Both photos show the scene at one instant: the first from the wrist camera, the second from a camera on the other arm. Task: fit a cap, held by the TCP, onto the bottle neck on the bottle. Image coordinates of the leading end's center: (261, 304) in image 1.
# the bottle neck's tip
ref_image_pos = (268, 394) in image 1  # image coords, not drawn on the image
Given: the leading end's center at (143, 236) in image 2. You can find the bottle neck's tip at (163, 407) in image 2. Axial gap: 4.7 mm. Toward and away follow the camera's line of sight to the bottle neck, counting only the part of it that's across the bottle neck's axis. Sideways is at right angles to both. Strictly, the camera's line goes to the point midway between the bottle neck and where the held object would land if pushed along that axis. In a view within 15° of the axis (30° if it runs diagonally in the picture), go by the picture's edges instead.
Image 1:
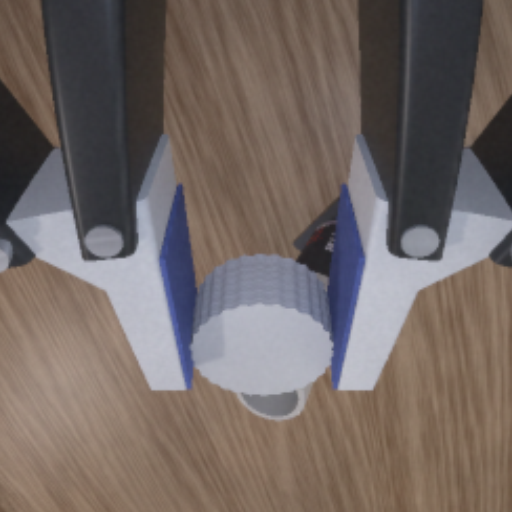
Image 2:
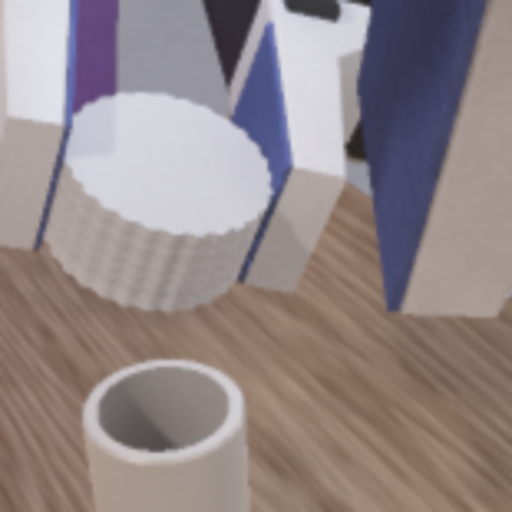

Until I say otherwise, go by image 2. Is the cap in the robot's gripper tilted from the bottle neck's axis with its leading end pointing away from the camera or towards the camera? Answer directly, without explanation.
Away
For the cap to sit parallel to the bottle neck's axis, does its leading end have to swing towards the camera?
Yes
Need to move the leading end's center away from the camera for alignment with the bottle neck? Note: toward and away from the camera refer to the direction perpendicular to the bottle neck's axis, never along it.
No
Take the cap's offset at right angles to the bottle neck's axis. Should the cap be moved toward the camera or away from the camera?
toward the camera
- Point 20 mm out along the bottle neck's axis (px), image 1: (239, 456)
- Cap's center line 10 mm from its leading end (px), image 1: (261, 343)
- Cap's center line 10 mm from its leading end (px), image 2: (163, 176)
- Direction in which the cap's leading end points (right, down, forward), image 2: [-0.22, 0.51, 0.83]
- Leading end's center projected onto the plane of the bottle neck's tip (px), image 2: (146, 268)
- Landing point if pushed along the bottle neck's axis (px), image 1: (269, 292)
